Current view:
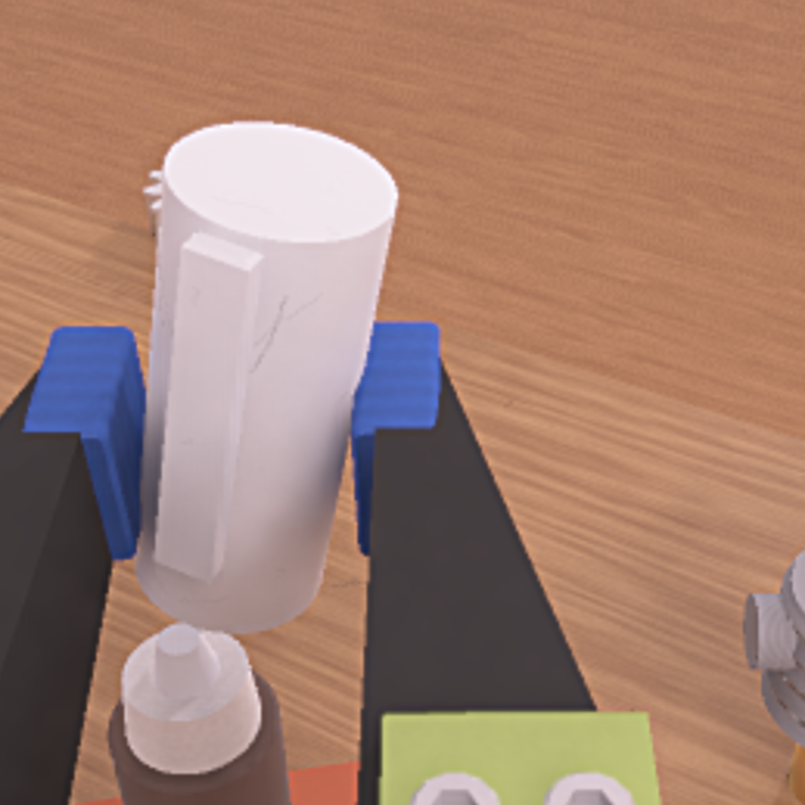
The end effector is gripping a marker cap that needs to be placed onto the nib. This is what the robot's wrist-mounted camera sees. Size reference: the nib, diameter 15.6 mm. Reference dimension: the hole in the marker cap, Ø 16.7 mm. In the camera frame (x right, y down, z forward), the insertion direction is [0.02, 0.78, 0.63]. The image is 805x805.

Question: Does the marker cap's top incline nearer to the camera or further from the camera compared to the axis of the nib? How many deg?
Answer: Nearer, 3°
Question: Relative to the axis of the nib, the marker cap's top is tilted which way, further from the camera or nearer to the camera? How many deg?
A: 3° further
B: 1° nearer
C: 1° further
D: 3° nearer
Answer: D
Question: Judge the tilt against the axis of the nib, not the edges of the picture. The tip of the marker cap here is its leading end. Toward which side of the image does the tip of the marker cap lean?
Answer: Left
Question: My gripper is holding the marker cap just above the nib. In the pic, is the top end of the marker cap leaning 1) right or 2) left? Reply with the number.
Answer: 1
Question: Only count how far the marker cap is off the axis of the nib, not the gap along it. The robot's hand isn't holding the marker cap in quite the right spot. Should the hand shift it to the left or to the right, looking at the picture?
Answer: It should shift it to the left.
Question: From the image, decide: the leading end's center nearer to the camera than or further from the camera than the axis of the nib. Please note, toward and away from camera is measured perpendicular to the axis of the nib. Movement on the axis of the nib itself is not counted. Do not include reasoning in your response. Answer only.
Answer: Nearer
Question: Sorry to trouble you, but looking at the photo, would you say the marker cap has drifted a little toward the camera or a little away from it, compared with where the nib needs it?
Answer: toward
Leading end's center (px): (229, 565)
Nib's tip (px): (179, 638)
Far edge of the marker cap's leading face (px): (218, 501)
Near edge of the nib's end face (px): (181, 654)
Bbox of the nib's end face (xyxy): [157, 623, 200, 655]
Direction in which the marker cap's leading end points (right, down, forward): [-0.18, 0.76, 0.62]
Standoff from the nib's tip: 13.1 mm
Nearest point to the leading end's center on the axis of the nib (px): (163, 552)
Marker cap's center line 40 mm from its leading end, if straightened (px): (180, 220)
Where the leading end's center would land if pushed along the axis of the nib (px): (241, 652)
